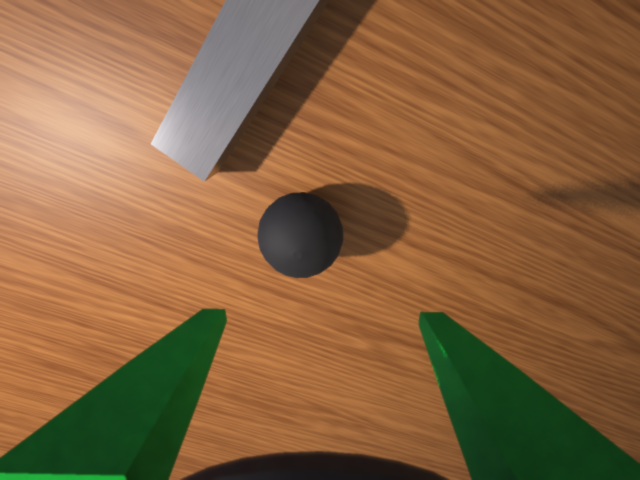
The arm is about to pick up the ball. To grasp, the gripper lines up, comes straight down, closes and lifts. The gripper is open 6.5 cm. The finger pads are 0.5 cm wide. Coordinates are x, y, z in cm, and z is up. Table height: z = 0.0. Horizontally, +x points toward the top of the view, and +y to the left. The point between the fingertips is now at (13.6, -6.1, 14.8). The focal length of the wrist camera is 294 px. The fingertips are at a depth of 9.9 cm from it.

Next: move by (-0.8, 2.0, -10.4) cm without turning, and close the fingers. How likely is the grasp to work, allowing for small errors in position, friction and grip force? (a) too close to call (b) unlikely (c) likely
b

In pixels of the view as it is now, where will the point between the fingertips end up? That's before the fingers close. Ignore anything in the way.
(294, 222)

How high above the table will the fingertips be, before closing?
4.4 cm
